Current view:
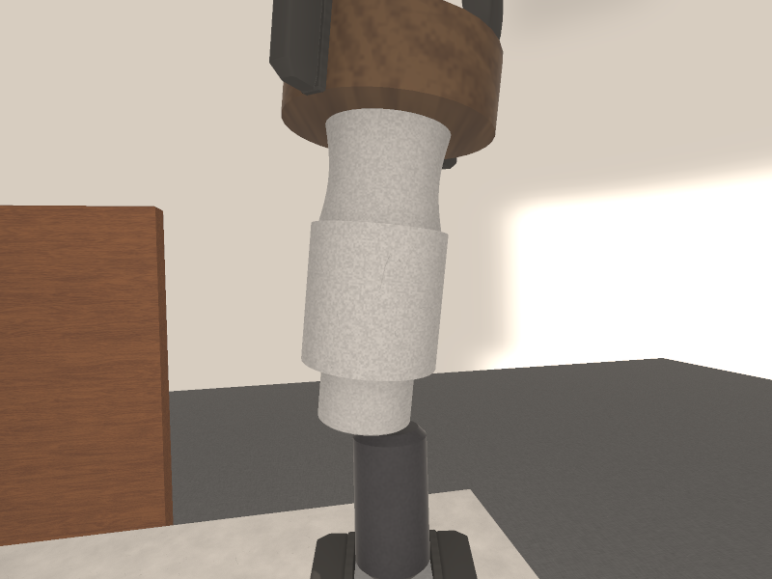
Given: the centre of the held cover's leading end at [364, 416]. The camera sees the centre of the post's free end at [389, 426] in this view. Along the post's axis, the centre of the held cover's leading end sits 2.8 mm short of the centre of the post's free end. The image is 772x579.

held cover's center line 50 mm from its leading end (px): [381, 215]
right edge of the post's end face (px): [418, 425]
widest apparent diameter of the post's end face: 57 px
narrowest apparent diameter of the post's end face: 17 px
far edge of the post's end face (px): [388, 418]
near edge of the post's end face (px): [390, 435]
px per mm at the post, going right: 4.0
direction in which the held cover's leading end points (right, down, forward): [-0.09, 0.99, 0.07]
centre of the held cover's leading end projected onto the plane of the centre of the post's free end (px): [364, 427]
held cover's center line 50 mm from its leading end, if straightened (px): [359, 218]
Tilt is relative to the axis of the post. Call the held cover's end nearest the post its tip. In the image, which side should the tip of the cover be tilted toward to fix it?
Right
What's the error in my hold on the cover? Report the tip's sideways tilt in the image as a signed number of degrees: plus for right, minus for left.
-6°
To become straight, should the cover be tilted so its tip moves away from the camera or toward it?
It should be tilted so its tip moves toward the camera.
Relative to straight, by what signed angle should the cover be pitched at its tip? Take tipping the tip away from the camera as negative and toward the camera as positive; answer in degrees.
+6°
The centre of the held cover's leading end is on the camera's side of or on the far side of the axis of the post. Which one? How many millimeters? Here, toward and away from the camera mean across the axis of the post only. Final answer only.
0 mm
